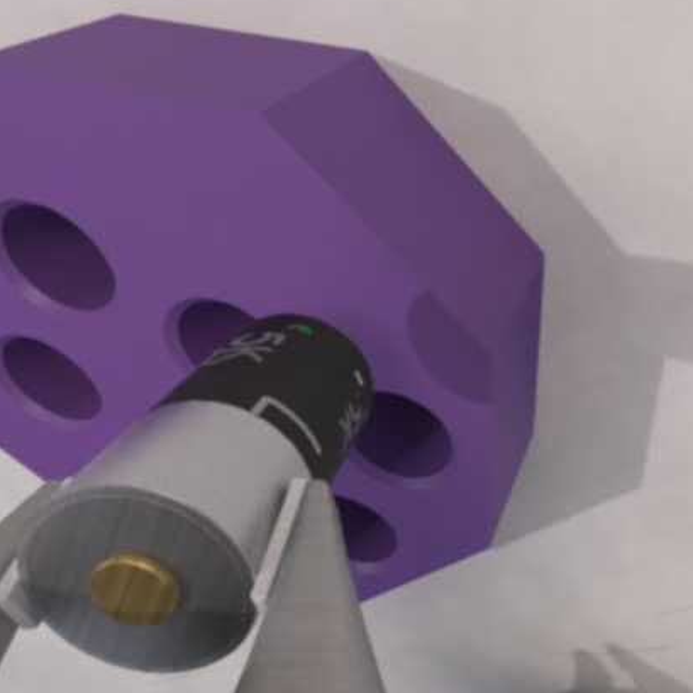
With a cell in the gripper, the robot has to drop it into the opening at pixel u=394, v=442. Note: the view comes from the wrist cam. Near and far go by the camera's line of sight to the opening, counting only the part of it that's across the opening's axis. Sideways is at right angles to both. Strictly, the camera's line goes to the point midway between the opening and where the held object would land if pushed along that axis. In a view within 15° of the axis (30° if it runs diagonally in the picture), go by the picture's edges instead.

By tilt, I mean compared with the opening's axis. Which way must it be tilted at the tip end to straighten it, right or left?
right

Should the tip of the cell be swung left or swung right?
It should be swung right.

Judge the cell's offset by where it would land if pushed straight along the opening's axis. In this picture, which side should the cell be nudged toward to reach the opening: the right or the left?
It should be nudged toward the right.

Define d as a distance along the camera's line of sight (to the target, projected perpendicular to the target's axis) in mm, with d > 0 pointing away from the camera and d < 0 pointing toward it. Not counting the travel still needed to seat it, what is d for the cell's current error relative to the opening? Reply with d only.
-30.6

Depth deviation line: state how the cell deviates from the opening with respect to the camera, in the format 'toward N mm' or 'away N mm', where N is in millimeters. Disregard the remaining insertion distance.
toward 30.6 mm

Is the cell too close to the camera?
Yes.

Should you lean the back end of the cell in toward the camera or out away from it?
away
